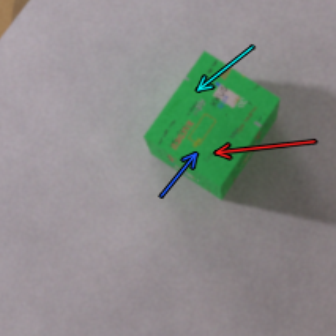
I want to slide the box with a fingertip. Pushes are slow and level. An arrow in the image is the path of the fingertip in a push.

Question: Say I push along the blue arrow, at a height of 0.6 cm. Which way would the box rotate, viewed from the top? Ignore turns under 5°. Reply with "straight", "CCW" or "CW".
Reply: straight

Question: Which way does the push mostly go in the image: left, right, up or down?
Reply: up

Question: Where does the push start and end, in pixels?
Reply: From (161, 196) to (195, 153)
